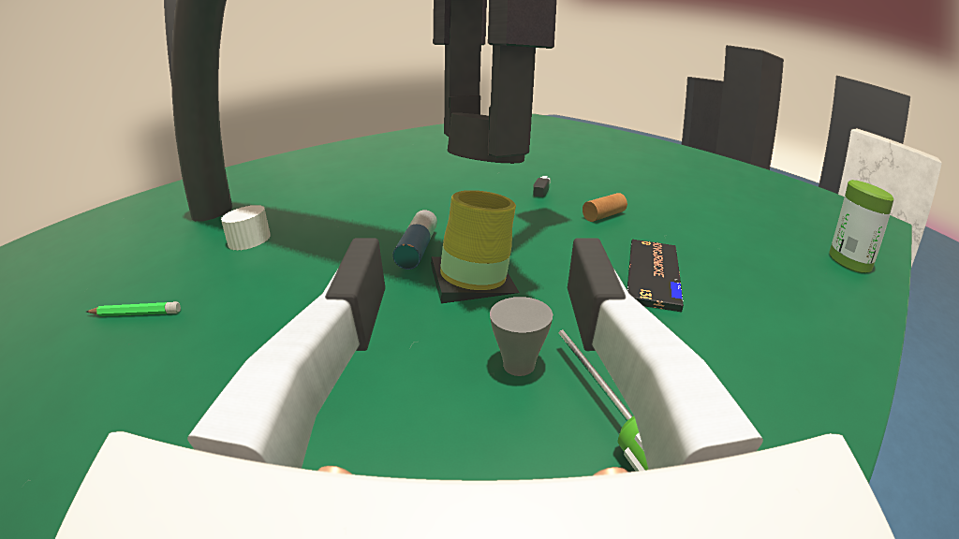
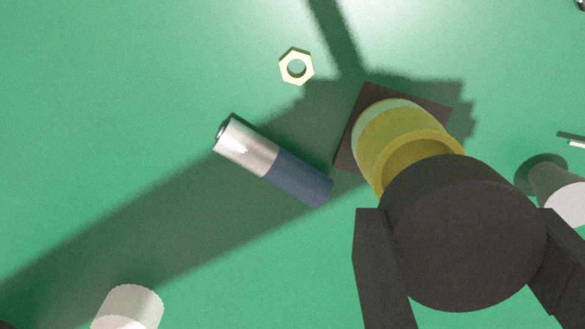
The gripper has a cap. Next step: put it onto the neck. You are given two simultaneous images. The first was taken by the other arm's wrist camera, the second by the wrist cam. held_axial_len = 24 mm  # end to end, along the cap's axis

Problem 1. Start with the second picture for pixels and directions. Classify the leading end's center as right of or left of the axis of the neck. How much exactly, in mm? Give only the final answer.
1 mm left

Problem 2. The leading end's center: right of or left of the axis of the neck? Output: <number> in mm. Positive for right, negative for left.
-1
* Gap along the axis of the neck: 29 mm
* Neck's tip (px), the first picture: (483, 199)
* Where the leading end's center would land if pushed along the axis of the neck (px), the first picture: (479, 199)
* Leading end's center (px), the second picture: (442, 215)

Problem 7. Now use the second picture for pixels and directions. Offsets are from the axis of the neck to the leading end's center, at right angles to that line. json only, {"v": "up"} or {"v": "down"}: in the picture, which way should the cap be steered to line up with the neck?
{"v": "up"}

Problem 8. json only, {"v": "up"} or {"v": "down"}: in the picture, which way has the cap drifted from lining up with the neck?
{"v": "down"}

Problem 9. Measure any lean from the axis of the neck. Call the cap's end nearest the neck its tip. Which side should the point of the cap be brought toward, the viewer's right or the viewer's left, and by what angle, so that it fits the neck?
The viewer's left, 2°

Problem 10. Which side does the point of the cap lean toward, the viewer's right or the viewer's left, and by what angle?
The viewer's right, 2°
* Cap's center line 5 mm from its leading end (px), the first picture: (486, 147)
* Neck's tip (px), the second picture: (420, 176)
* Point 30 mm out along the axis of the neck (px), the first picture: (490, 154)
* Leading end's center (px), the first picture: (485, 155)
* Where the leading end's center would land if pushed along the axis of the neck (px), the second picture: (418, 182)
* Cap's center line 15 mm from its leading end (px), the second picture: (456, 236)
